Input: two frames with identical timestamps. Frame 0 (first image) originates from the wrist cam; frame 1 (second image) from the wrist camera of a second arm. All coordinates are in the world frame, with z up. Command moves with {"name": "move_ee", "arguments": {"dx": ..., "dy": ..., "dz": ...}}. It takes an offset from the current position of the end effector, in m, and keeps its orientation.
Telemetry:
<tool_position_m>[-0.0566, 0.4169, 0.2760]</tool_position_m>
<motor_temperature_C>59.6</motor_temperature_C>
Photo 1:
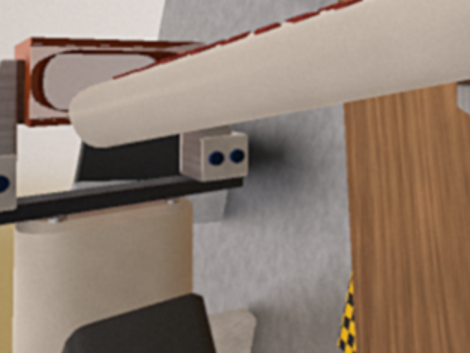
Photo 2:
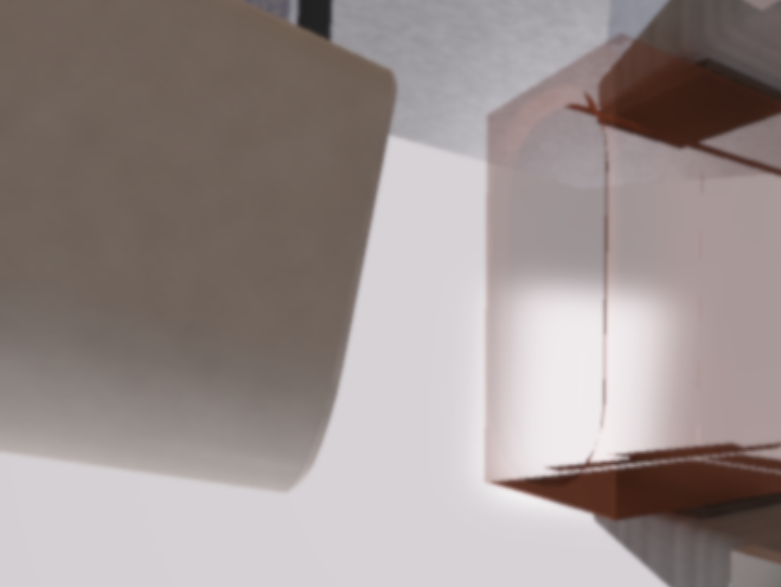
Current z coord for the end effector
0.2760 m
